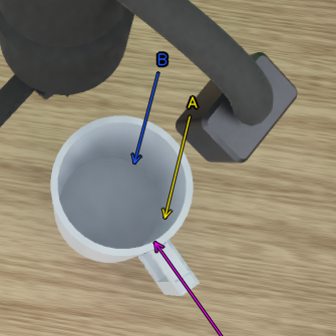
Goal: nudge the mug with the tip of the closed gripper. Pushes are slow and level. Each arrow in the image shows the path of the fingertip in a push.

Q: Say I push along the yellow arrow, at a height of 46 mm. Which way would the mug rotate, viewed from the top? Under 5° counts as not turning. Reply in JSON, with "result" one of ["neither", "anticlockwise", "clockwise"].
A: {"result": "clockwise"}
